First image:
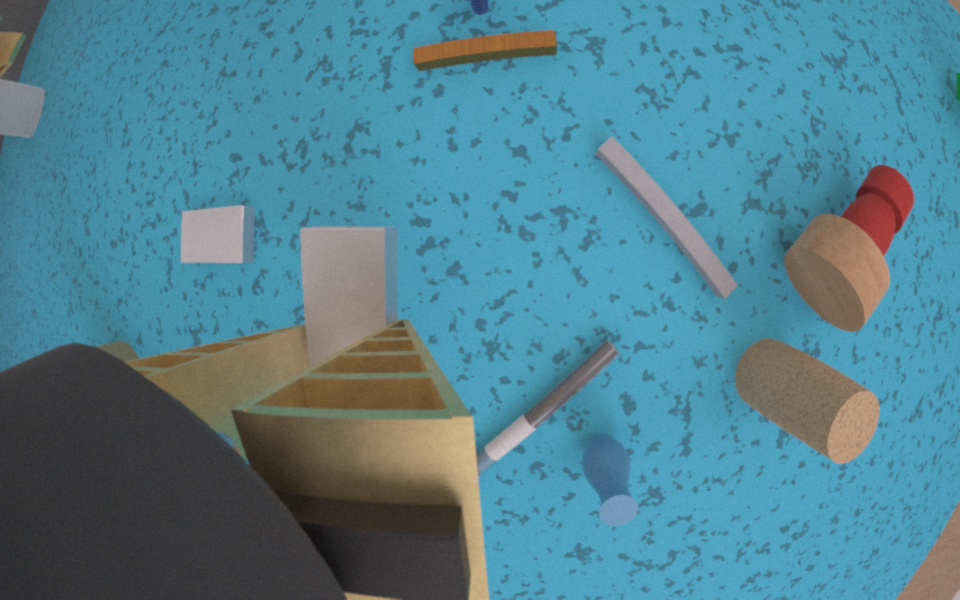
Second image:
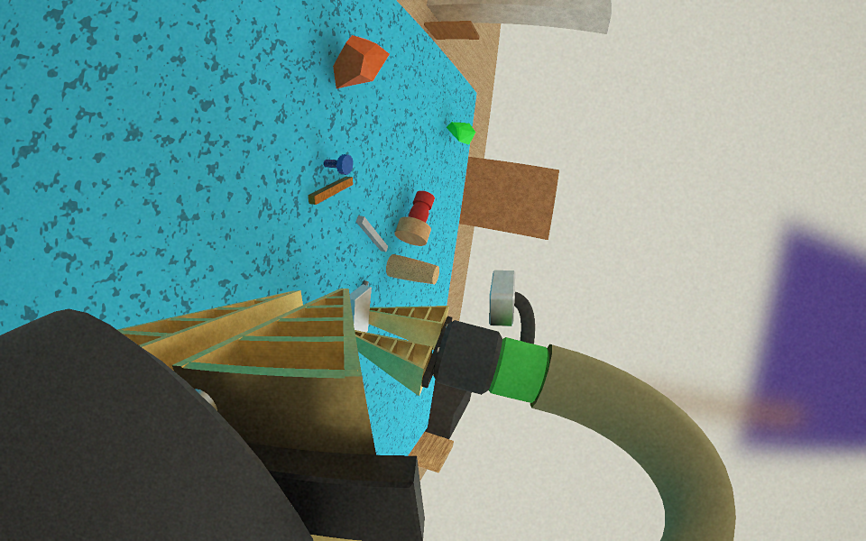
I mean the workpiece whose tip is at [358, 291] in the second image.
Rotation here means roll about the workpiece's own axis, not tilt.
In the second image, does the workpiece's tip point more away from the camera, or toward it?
toward
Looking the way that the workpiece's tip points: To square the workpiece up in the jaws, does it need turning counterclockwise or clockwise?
clockwise
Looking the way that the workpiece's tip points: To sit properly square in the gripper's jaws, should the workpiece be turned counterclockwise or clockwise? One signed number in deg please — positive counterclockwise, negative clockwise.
-7
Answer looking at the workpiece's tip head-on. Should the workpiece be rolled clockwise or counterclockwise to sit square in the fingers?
counterclockwise
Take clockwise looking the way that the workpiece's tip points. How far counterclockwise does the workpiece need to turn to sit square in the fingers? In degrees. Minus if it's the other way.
-7
